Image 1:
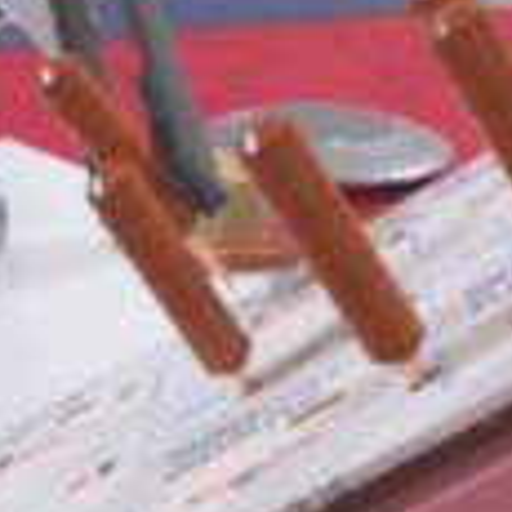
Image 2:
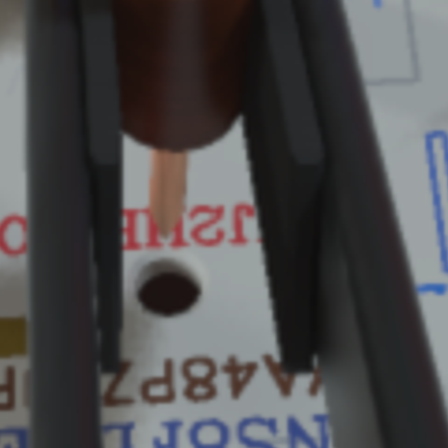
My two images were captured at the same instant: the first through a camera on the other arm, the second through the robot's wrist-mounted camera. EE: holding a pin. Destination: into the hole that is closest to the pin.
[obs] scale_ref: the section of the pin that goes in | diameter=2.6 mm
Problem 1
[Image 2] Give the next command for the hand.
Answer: Tilt the pin's rear end 5 degrees to the left and 3 degrees nearer to the camera, pivoting on its tip. Then push it straight in.
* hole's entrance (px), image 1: (255, 318)
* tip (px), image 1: (236, 291)
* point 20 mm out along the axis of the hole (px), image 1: (197, 232)
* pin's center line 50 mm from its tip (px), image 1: (65, 84)
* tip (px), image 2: (164, 237)
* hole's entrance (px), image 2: (167, 283)
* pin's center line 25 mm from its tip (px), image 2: (178, 22)
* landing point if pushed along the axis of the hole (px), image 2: (168, 283)
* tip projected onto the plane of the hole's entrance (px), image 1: (255, 318)
